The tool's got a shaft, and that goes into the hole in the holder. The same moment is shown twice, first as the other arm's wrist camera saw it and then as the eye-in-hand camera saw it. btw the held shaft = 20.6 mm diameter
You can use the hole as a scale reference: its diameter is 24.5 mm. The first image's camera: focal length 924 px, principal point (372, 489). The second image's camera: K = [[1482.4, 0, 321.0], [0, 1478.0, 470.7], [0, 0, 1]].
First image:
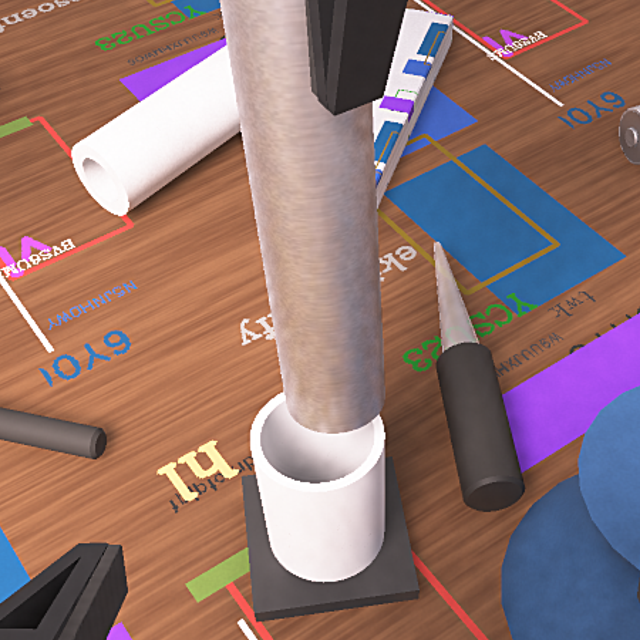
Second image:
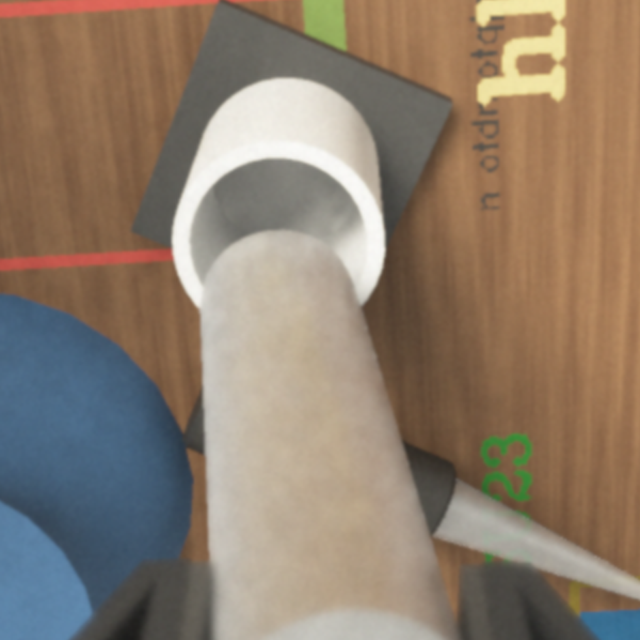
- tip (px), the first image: (335, 396)
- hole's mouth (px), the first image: (317, 435)
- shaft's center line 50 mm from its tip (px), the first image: (313, 181)
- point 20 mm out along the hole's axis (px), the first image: (311, 374)
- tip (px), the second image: (278, 304)
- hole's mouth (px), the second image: (278, 245)
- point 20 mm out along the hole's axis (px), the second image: (272, 295)
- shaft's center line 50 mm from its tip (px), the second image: (308, 483)
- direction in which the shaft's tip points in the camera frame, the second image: [-0.09, -0.47, 0.88]
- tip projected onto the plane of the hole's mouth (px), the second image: (281, 281)
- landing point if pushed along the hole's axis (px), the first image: (337, 424)

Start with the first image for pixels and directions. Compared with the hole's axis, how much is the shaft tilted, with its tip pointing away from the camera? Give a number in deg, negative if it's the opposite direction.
-6

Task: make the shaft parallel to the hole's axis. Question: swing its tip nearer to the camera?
no

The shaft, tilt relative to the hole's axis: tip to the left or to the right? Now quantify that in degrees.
right, 1 deg

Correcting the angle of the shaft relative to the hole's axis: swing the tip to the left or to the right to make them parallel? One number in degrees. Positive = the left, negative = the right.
1

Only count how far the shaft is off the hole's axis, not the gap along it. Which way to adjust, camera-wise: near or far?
Near.

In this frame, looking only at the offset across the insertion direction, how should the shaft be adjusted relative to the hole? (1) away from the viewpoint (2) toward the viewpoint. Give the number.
2

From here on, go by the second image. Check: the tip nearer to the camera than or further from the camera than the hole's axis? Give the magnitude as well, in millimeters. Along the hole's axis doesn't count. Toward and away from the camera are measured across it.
further, 5.1 mm

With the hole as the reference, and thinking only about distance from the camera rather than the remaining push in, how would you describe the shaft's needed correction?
Closer to the camera
